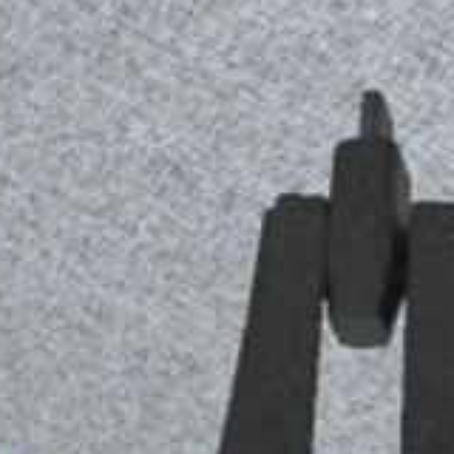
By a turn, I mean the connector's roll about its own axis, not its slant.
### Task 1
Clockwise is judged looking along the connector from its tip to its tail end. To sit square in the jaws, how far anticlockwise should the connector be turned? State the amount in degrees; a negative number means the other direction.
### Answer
13
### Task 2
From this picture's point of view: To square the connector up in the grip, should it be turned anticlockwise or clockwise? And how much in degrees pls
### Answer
clockwise, 13 degrees
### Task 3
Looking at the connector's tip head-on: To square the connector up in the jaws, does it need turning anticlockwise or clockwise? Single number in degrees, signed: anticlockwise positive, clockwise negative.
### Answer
13
